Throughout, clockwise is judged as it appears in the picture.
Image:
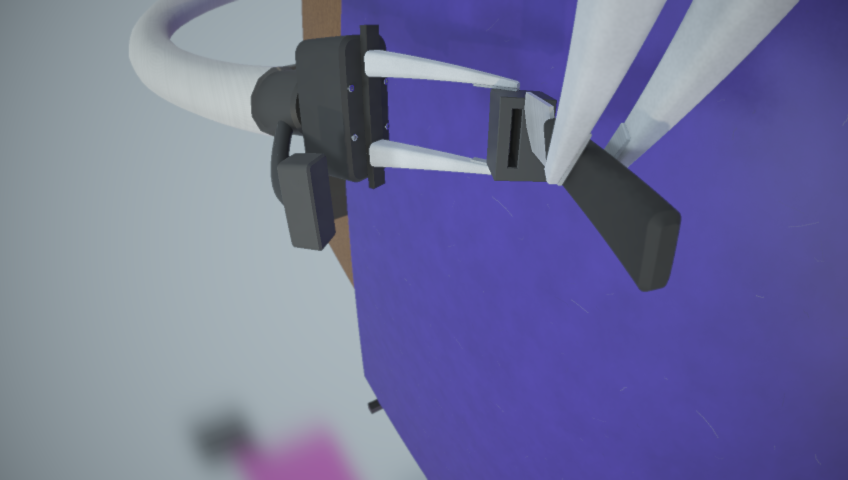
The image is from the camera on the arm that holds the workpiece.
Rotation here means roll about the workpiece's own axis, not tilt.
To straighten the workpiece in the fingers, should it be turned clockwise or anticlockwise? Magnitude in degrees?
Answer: clockwise, 11.1 degrees

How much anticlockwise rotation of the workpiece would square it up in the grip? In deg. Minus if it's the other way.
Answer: -11.1
